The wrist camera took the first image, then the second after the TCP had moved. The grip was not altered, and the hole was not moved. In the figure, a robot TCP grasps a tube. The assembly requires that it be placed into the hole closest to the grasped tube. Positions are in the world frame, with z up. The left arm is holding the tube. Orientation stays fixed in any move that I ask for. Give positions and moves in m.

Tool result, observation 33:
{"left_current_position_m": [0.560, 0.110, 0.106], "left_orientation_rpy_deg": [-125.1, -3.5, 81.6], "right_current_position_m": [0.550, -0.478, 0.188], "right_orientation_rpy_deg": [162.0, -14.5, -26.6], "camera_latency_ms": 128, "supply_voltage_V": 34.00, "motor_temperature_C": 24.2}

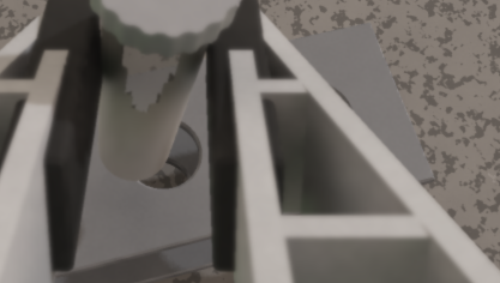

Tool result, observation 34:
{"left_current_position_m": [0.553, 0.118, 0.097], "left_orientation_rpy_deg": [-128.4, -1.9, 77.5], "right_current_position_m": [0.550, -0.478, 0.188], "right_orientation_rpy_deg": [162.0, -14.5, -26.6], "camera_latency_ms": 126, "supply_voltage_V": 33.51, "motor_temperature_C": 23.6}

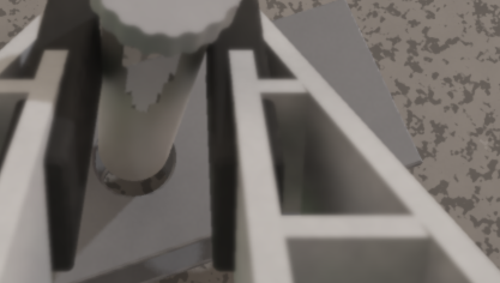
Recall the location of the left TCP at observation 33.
[0.560, 0.110, 0.106]
